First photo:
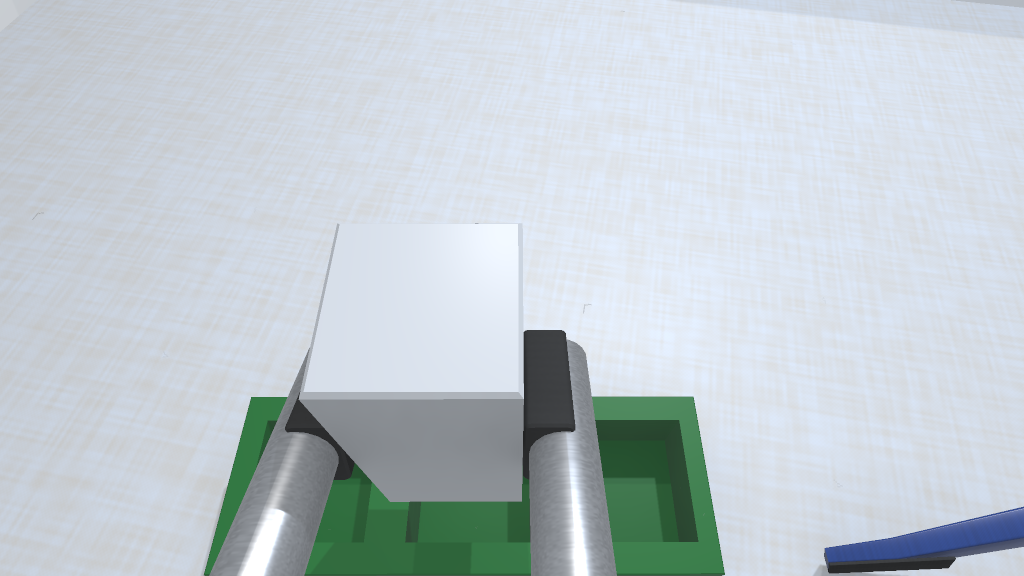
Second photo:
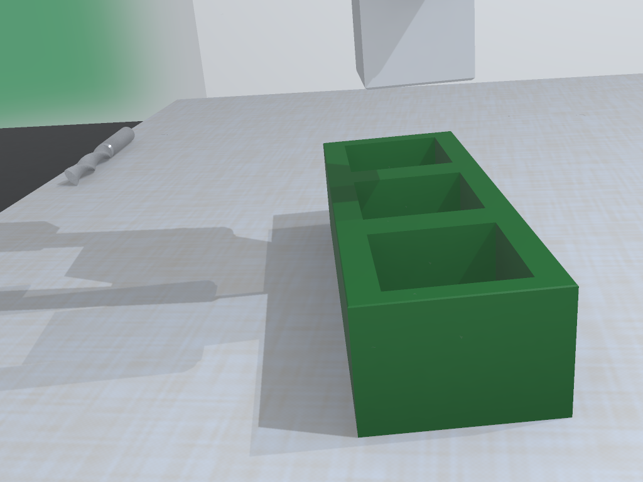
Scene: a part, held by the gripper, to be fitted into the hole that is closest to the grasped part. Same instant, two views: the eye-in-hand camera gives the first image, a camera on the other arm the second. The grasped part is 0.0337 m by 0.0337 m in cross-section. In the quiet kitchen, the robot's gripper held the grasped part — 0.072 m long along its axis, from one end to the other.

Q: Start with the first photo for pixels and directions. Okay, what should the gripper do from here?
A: It's lined up and straight, so push it straight in.
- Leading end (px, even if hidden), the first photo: [459, 437]
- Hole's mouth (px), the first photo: [470, 477]
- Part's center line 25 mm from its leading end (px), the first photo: [450, 404]
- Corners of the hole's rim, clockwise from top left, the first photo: [417, 420], [529, 420], [531, 542], [405, 542]
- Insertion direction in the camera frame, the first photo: [0.00, 0.53, 0.85]
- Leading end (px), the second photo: [411, 76]
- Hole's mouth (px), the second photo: [414, 194]
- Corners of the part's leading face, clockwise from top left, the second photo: [358, 72], [451, 63], [471, 80], [367, 89]
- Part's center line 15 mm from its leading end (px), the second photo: [410, 28]
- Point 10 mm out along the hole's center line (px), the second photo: [413, 166]
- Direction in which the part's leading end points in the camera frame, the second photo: [0.09, 0.92, 0.38]
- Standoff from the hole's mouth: 40.7 mm
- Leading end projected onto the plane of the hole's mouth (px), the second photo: [416, 194]
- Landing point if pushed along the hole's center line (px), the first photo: [470, 475]
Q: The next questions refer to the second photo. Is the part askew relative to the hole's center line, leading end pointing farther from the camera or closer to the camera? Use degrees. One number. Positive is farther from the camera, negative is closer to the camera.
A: 0
